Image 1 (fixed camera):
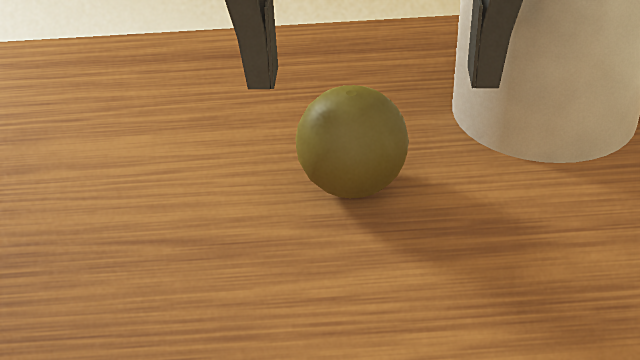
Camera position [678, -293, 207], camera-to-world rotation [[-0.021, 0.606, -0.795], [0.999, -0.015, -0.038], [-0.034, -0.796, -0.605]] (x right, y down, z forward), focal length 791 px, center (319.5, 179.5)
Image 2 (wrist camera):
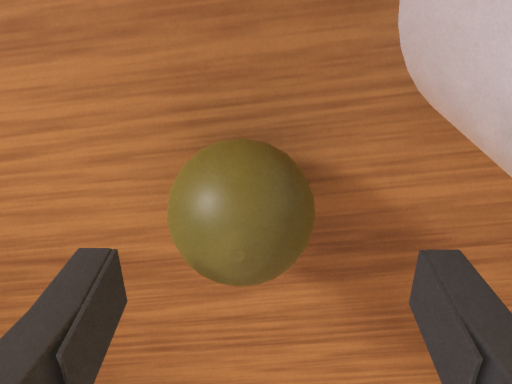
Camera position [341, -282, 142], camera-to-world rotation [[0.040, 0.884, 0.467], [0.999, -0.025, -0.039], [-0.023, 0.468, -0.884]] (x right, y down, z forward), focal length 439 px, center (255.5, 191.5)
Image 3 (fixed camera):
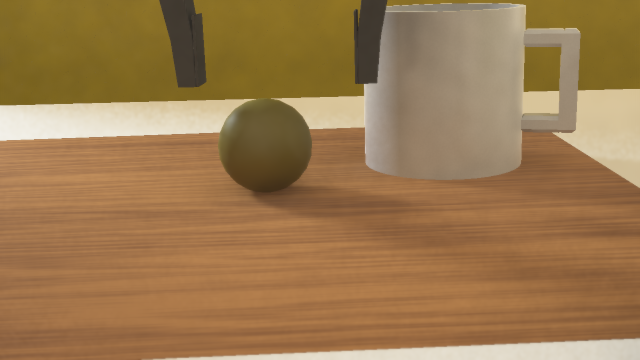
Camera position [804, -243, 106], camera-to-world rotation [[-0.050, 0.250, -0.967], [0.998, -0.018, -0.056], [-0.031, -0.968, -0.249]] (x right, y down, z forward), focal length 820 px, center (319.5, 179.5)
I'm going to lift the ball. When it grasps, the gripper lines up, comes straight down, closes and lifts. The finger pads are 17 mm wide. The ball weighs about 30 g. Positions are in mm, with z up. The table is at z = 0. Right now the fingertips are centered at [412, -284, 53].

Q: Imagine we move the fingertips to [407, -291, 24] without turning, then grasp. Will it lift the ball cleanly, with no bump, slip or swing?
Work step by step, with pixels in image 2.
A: Open fingertips: [126, 204] and [365, 204]
Their height above the table: 24 mm
Way in: clear.
The fingers overlap it by 22 mm from their tips.
Width at the pads: 45 mm
Once gripped, the pads press on it about 10° from head-on.
Weight: about 30 g
Center of mass: [241, 211], 3 mm horizontally from the middle of where it's gripped
The pads can hold that.
Answer: Yes

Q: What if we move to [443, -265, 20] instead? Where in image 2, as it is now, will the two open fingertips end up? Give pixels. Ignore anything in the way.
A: [219, 284] and [429, 285]
